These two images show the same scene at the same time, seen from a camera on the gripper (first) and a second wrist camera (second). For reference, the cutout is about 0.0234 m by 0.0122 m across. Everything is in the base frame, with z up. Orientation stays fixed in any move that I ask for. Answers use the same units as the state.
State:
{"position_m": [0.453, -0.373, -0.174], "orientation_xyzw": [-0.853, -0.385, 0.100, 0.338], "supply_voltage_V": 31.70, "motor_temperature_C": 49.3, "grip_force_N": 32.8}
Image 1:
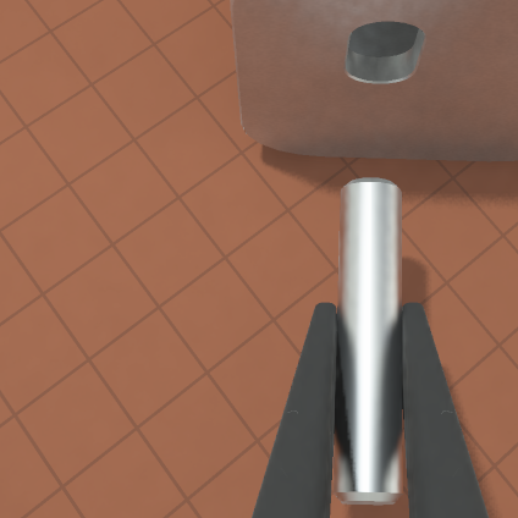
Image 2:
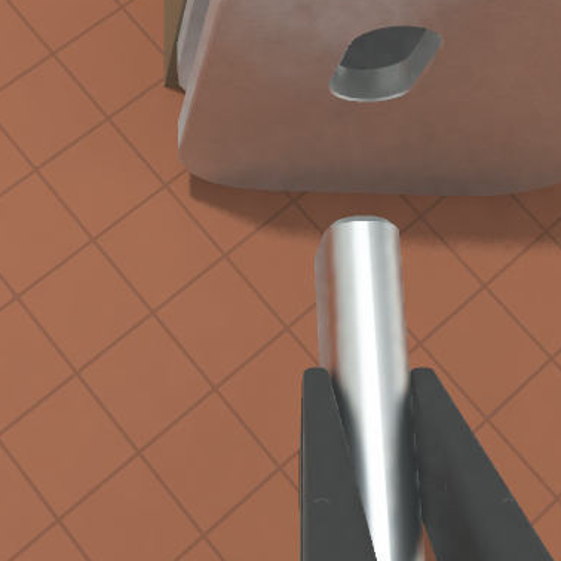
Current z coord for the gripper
-0.174 m
